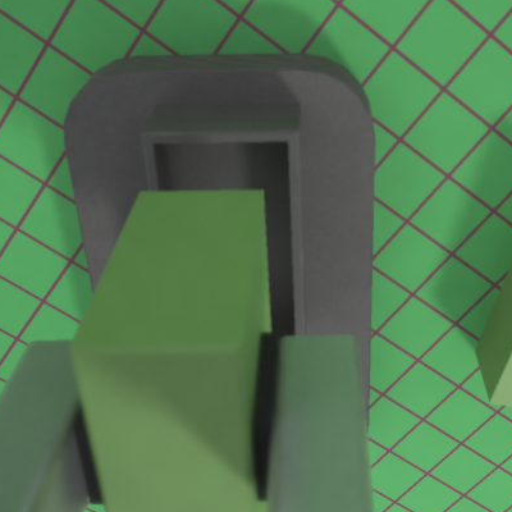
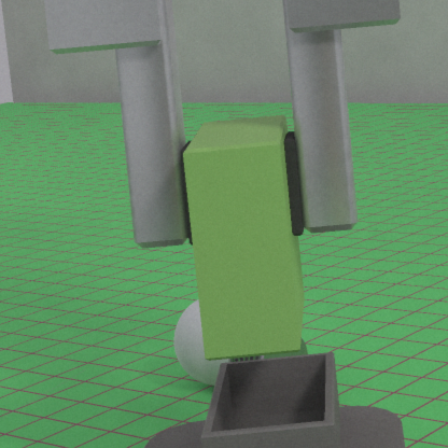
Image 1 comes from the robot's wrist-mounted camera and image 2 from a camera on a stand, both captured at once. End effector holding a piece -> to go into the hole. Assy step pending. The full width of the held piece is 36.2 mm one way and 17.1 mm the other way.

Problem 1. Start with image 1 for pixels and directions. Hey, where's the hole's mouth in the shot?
[230, 257]
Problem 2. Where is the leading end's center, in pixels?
[213, 299]
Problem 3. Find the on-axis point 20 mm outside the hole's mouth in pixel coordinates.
[217, 325]
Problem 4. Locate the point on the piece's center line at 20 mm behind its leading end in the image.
[196, 380]
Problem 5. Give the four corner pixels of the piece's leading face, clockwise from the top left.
[145, 193], [259, 191], [271, 390], [173, 391]
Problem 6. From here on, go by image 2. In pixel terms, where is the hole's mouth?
[272, 390]
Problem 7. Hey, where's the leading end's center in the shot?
[258, 328]
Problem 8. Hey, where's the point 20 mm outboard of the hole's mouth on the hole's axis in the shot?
[261, 289]
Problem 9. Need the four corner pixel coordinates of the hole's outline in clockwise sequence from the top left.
[227, 364], [326, 354], [324, 420], [210, 431]
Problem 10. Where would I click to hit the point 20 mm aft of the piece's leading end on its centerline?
[247, 226]
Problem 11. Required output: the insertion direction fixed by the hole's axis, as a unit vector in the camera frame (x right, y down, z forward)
[0.10, 0.99, 0.10]
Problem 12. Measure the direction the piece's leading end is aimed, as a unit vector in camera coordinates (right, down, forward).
[0.09, 0.99, 0.10]
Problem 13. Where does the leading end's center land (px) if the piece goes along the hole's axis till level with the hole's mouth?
[264, 391]
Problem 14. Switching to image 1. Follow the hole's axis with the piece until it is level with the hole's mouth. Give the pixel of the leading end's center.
[221, 259]
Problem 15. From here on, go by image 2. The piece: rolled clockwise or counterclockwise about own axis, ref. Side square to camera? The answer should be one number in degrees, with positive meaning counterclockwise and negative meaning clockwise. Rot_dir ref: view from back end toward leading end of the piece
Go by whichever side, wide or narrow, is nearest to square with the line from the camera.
-5
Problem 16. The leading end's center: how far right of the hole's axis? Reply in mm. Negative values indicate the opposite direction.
-1.5
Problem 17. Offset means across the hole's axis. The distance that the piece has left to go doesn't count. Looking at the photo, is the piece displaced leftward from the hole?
Yes
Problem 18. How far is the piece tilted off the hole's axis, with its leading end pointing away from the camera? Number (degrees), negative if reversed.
0
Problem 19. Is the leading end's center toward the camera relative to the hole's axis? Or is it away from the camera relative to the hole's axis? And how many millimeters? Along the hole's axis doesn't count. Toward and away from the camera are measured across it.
Toward, 0.3 mm
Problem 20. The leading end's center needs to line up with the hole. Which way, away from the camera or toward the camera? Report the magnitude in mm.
Away, 0.3 mm
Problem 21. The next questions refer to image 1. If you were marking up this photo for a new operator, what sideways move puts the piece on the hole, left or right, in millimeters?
Right, 1.3 mm
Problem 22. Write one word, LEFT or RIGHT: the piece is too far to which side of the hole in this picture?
LEFT
